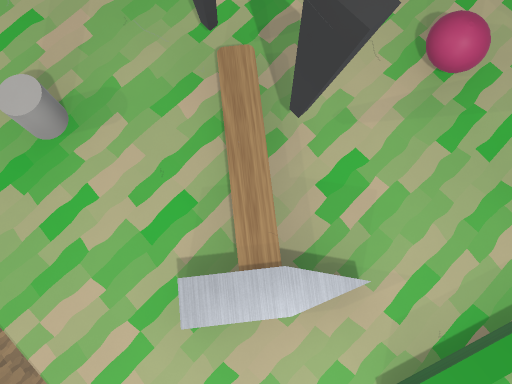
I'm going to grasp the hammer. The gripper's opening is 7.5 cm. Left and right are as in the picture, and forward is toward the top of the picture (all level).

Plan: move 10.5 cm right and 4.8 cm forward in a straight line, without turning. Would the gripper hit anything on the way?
Yes.
